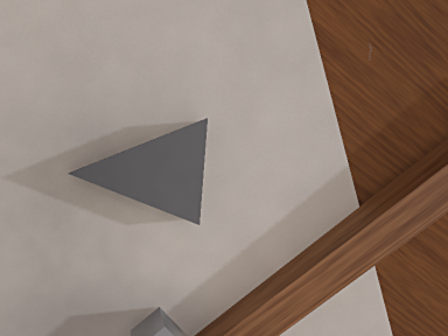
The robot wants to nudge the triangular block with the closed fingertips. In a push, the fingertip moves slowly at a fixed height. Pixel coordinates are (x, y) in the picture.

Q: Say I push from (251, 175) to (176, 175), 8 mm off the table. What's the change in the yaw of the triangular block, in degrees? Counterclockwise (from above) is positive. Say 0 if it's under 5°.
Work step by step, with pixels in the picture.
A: In the picture, it goes mostly left.
The center of mass is at (156, 172).
The push's line passes through the center of mass.
Pushing left, through the center of mass, slides it with almost no turn.
Answer: 0
